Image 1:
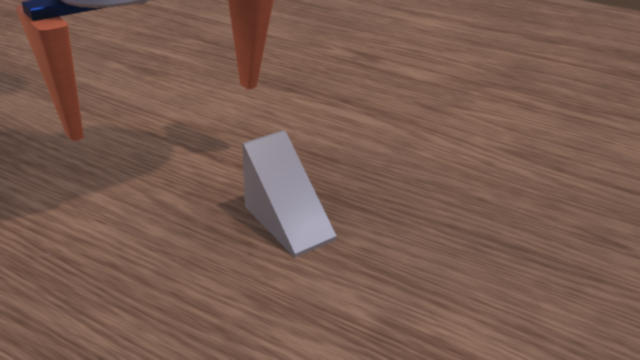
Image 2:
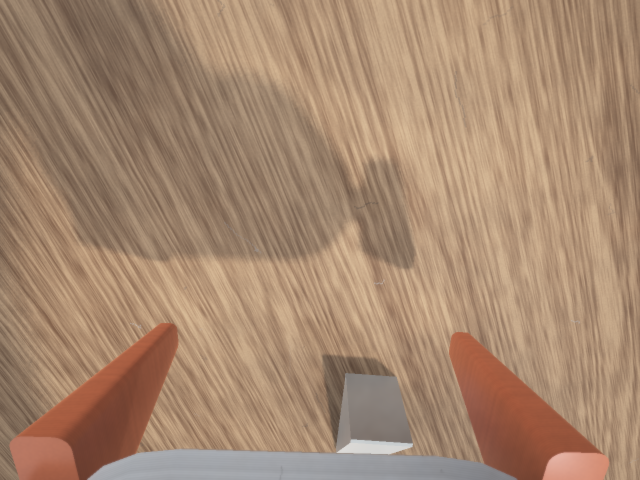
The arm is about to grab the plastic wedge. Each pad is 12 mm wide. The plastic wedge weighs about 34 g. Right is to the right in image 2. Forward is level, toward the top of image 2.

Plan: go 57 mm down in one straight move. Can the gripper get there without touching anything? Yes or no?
No
